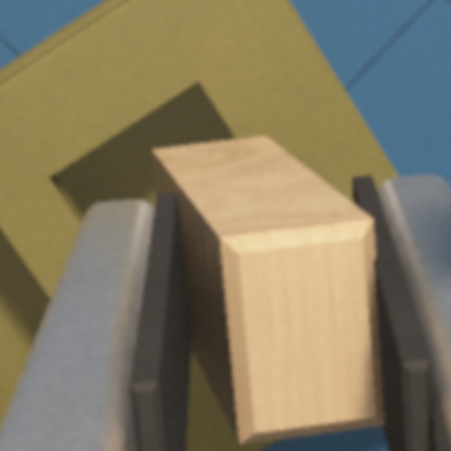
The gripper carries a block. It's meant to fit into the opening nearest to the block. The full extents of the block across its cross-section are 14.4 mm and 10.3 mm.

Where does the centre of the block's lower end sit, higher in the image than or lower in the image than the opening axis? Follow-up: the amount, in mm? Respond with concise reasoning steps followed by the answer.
Leading end at (215, 219), opening at (183, 220)
Gap along the axis ≈ 4.6 mm
Pushed straight in, it lands at (213, 207)
Its miss has a component of 13.1 px toward the top of the picture
Scale that way ≈ 10.39 px/mm
Offset = 13.1 / 10.39 = 1.3 mm
So: Higher, 1.3 mm
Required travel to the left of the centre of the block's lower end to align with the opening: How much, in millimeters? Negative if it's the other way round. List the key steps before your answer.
Leading end at (215, 219), opening at (183, 220)
Gap along the axis ≈ 4.6 mm
Pushed straight in, it lands at (213, 207)
Its miss has a component of 29.3 px to the right
Scale that way ≈ 10.71 px/mm
Offset = 29.3 / 10.71 = 2.7 mm
So: +2.7
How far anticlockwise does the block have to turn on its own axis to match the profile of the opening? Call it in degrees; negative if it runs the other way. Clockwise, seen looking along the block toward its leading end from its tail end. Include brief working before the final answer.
Across its leading end, its midline runs from (169, 225) to (260, 214)
Matched to the opening, that would run from (177, 245) to (253, 193)
So it's rolled about 28° clockwise
So: +28
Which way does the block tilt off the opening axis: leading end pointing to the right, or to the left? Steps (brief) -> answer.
Leading end at (215, 219)
30 mm back along its center line: (274, 293)
If it were straight, that would be at (231, 322)
The difference has a component of 42.8 px to the right
At about 13.52 px/mm, that's 42.8 / 13.52 = 3.2 mm
Its tail end leans asin(3.2 / 30) = 6° that way, so its leading end points to the left
So: Left
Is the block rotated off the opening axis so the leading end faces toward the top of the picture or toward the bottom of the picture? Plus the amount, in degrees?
Down, 4°
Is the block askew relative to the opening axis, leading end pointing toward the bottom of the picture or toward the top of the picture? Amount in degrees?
Down, 4°
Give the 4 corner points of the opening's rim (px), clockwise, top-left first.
(48, 177), (198, 80), (316, 262), (170, 353)
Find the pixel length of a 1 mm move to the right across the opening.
10.7
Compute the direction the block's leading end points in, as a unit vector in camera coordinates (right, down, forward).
[-0.12, -0.24, 0.96]
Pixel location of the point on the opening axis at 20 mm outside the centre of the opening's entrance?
(189, 282)
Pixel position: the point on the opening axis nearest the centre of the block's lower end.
(185, 233)
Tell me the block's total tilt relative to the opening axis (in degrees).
7°
